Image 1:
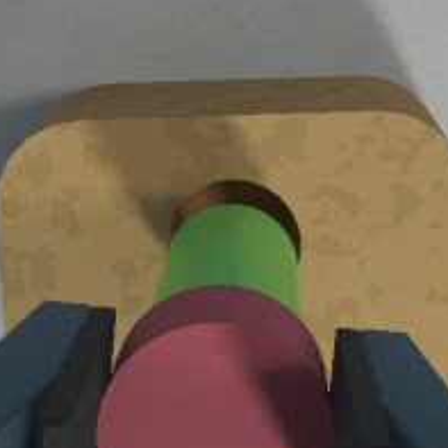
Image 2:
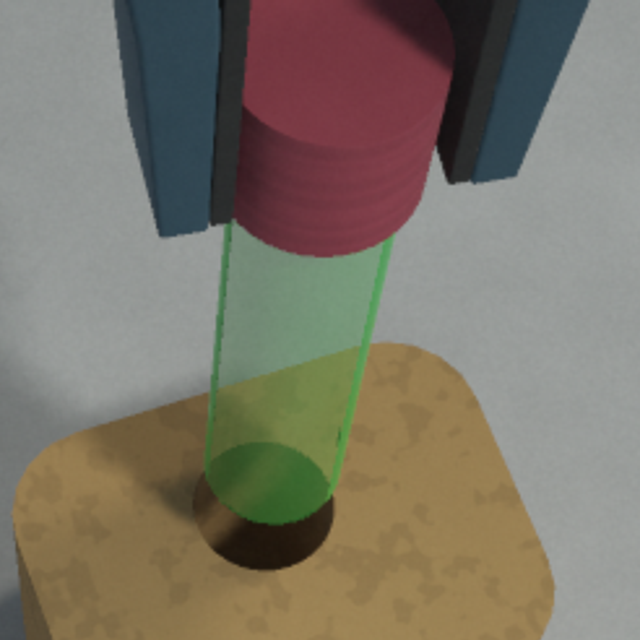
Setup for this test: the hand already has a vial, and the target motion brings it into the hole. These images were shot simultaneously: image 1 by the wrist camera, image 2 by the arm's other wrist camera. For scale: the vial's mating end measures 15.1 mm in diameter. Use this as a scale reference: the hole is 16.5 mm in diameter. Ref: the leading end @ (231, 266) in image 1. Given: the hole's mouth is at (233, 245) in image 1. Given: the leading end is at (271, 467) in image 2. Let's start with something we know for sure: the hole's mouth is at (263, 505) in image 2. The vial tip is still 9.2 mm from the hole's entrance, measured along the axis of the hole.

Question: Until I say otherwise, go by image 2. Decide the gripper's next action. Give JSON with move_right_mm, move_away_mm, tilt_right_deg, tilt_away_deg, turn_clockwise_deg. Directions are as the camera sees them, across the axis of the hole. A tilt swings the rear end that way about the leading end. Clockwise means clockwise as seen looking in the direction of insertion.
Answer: {"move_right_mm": -0.1, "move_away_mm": 0.2, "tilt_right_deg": 1, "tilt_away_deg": -2, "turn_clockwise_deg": 0}
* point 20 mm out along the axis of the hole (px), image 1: (229, 290)
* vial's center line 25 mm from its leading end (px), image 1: (226, 321)
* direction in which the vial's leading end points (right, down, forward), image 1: [-0.03, -0.21, 0.98]
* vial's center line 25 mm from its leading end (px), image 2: (293, 328)
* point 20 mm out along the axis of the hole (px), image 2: (280, 413)
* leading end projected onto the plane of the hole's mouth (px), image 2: (264, 507)
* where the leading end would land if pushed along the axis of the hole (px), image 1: (233, 247)
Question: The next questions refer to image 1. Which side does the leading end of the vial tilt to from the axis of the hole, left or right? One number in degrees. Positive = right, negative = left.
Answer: 0
